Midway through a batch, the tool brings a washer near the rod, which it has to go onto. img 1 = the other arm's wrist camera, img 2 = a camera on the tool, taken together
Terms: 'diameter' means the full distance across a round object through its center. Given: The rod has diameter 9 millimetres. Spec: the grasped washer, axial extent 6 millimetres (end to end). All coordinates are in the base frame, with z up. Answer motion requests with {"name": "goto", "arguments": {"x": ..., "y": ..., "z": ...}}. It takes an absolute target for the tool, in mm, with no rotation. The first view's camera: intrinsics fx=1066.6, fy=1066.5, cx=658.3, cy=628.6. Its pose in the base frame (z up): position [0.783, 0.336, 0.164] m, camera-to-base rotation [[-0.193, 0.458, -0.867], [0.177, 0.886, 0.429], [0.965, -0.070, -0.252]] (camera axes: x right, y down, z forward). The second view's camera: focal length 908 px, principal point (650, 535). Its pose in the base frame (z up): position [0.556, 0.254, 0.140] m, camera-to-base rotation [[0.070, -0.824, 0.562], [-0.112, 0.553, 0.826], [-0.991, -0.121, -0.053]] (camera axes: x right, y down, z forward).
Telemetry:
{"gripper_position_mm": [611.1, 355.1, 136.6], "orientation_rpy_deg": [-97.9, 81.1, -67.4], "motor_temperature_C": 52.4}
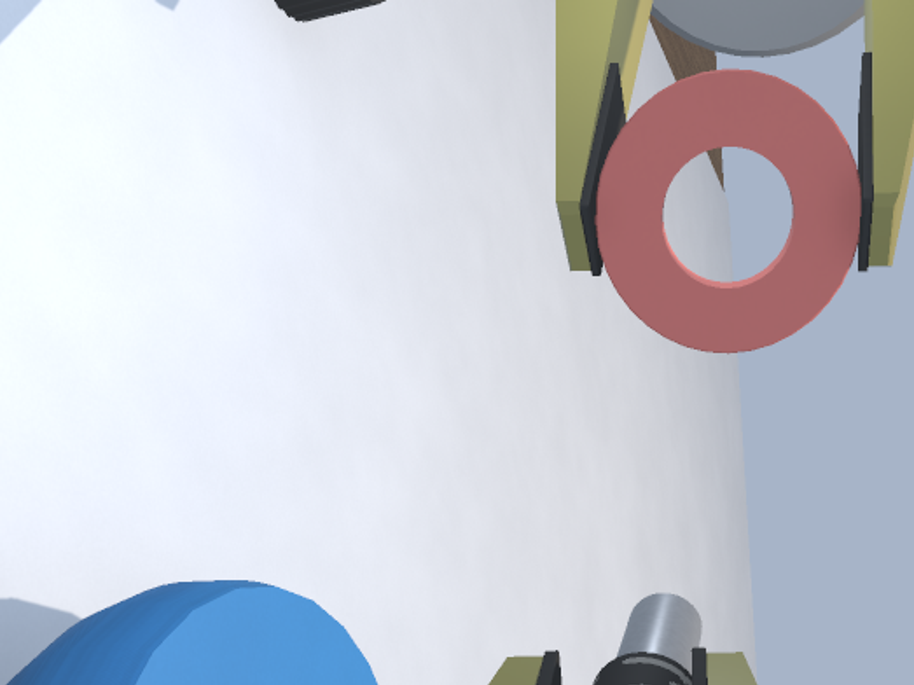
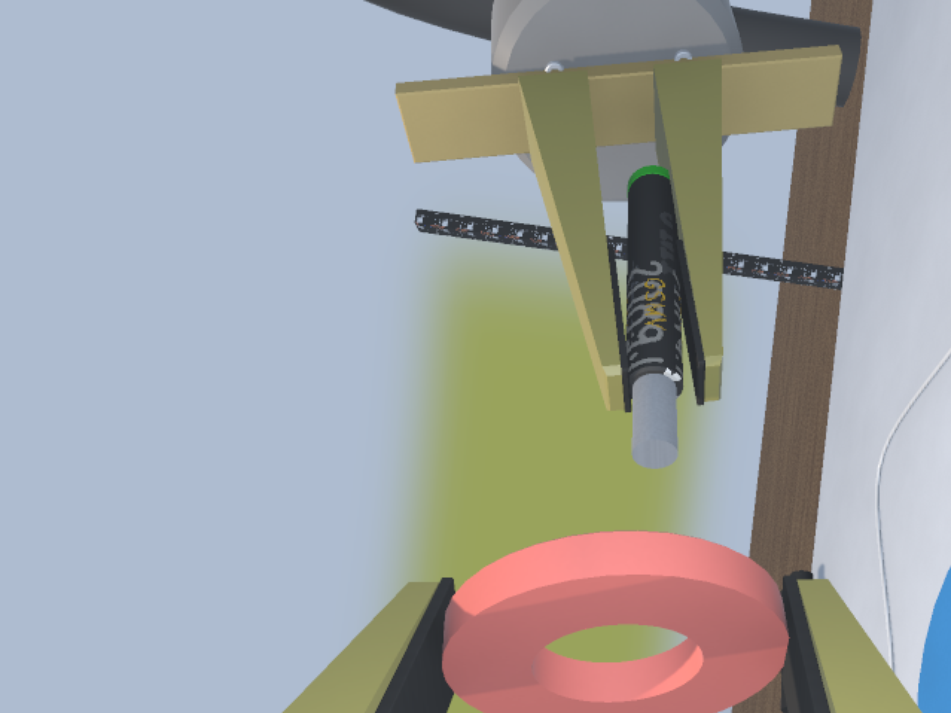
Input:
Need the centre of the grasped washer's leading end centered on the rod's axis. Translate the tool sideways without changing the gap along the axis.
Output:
{"name": "goto", "arguments": {"x": 611.8, "y": 394.5, "z": 126.7}}
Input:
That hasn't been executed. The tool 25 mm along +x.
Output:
{"name": "goto", "arguments": {"x": 636.1, "y": 355.1, "z": 136.6}}
